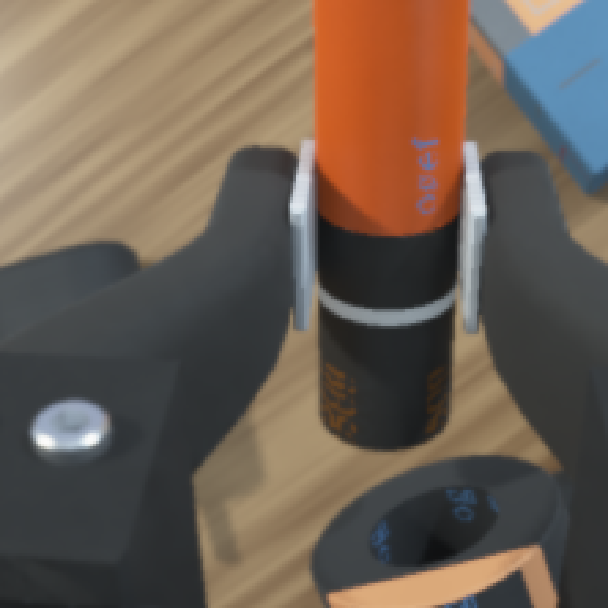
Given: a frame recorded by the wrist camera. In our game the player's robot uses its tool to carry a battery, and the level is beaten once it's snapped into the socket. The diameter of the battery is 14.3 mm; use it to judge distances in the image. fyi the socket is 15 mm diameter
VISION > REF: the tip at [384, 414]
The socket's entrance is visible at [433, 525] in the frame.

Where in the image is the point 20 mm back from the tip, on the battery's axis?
[387, 254]

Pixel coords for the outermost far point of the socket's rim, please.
[421, 493]

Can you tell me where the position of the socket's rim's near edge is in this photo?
[446, 559]

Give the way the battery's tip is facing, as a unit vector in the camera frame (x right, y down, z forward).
[-0.02, 0.91, 0.42]

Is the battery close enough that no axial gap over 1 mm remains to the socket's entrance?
No

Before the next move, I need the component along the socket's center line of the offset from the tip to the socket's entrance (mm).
12 mm

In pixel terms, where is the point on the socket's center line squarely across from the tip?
[399, 434]

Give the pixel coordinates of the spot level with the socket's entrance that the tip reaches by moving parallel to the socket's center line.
[417, 502]

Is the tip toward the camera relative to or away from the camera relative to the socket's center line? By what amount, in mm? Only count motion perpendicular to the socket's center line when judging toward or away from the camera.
Away, 6 mm

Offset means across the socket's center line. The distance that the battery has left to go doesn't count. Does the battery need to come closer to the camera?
Yes.

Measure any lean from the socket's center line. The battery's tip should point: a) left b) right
b

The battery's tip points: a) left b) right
a

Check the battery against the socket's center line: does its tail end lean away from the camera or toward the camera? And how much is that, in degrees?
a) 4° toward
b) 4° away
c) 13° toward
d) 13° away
c

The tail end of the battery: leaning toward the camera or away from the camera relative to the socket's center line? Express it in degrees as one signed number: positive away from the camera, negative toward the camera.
-13
